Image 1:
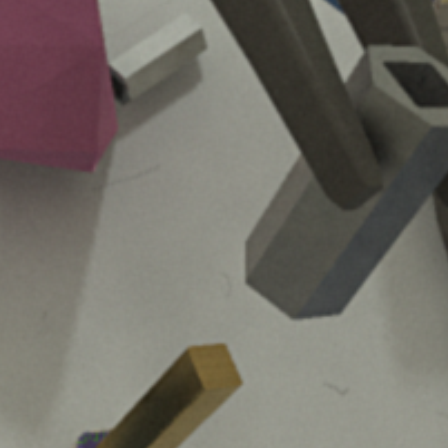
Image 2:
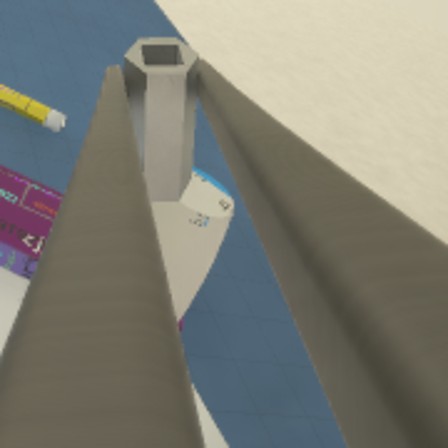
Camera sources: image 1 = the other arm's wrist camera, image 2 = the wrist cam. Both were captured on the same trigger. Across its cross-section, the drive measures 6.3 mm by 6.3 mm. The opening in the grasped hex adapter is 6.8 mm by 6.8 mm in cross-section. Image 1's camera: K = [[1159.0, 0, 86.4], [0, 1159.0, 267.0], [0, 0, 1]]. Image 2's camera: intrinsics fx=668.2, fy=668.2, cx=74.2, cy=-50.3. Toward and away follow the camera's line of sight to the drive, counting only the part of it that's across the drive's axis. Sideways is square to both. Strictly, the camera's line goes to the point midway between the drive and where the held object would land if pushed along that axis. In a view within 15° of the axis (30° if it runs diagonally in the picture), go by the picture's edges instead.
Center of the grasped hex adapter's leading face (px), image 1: [290, 279]
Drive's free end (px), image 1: [215, 365]
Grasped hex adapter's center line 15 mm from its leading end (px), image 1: [356, 183]
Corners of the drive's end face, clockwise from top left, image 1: [186, 346], [225, 342], [244, 385], [204, 389]
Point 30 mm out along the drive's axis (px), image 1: [349, 227]
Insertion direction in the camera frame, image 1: [-0.41, 0.56, 0.72]
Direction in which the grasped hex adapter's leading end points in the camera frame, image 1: [-0.33, 0.66, 0.67]
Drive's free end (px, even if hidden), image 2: [137, 288]
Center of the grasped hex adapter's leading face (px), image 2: [156, 180]
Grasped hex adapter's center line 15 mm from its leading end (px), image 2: [159, 116]
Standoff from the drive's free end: 23 mm
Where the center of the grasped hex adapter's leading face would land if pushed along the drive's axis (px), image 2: [159, 280]
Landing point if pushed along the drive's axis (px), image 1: [192, 382]
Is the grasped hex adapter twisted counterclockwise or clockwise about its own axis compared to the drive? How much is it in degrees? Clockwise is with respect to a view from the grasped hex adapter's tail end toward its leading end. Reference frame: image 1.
0.0 degrees
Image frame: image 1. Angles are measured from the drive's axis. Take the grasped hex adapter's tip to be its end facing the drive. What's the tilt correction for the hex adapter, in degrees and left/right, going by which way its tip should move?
7.6° left
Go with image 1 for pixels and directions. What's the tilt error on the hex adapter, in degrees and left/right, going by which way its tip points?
7.6° right
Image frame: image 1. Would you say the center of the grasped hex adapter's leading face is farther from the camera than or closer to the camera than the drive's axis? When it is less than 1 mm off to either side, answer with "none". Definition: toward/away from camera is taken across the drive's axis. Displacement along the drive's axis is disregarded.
Closer
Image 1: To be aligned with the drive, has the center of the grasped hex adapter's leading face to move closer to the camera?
No
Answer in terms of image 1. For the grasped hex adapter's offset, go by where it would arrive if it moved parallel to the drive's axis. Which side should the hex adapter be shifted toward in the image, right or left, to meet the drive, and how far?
Right, 1 mm
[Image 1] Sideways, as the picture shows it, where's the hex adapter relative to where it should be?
Too far left
